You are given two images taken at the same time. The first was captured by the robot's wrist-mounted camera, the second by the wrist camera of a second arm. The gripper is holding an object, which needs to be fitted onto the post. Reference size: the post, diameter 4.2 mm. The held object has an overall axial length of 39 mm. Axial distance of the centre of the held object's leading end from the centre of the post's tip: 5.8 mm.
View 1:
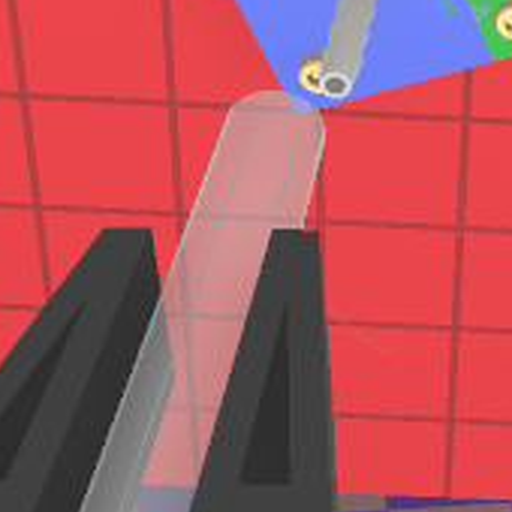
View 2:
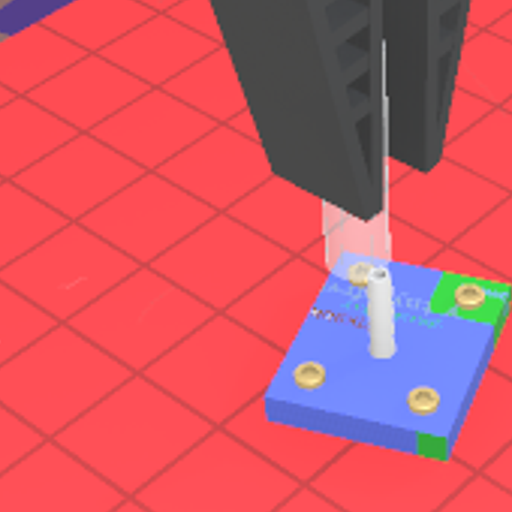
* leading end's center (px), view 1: (277, 126)
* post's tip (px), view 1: (335, 85)
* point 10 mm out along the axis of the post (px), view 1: (313, 164)
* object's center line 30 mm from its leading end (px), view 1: (172, 457)
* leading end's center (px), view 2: (357, 260)
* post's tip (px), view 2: (379, 274)
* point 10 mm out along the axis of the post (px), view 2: (376, 224)
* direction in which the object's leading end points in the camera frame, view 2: [0.01, 0.76, 0.65]
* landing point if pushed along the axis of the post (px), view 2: (359, 289)
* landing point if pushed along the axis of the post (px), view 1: (291, 83)

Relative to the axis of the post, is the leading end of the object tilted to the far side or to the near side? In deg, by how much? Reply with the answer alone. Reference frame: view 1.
near side, 1.2°

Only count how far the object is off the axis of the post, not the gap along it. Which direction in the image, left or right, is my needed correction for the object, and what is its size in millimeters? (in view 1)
Right, 4 mm

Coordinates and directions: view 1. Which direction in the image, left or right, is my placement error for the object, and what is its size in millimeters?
Left, 4 mm
